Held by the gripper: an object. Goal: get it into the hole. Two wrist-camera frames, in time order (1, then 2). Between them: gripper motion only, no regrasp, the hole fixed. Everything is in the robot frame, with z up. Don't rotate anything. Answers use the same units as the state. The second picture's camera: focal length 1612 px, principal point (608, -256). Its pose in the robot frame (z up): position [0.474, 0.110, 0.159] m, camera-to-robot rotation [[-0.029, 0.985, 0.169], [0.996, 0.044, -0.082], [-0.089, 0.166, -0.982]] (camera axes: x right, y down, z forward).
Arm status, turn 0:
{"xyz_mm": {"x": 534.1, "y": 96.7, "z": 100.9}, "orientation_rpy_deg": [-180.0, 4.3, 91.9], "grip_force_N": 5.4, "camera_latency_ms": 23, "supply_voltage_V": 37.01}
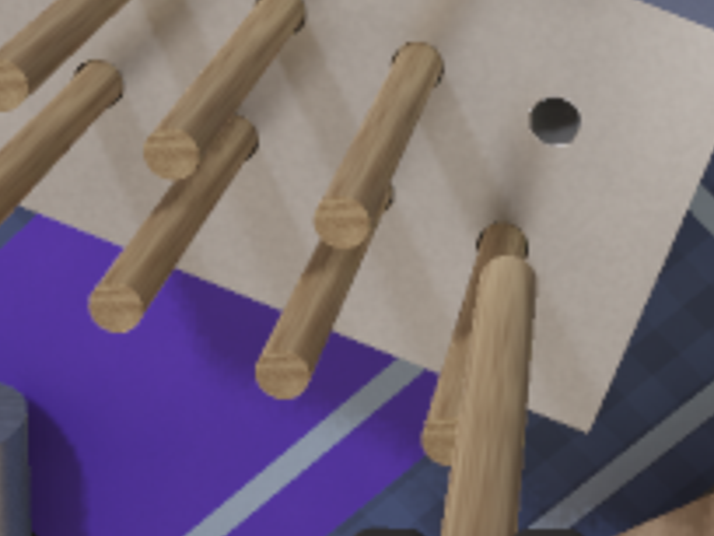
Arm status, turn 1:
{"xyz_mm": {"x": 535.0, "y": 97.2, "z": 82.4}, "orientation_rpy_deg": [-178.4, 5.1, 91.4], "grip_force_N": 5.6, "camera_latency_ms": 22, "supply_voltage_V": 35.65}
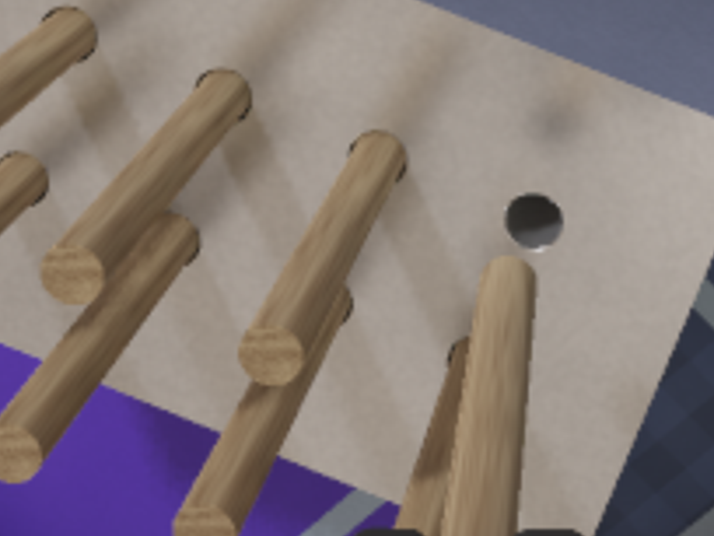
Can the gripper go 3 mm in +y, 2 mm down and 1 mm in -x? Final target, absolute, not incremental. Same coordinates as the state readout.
{"x": 534.0, "y": 100.2, "z": 80.4}
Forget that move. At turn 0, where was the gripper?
{"x": 534.1, "y": 96.7, "z": 100.9}
